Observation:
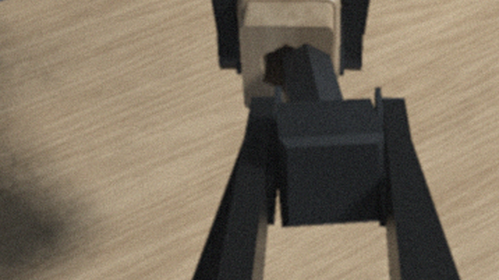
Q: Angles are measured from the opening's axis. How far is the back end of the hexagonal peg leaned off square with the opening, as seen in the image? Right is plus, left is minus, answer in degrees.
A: 6°

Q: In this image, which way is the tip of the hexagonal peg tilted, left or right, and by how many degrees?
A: Left, 6 degrees

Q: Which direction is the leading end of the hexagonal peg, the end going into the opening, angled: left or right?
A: left

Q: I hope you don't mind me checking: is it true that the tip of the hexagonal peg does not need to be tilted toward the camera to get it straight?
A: No

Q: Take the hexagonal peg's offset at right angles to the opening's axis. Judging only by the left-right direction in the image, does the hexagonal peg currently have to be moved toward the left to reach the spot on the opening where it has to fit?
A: Yes

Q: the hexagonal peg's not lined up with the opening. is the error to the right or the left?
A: to the right

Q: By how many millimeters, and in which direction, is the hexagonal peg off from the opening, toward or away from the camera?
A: 1.2 mm toward the camera
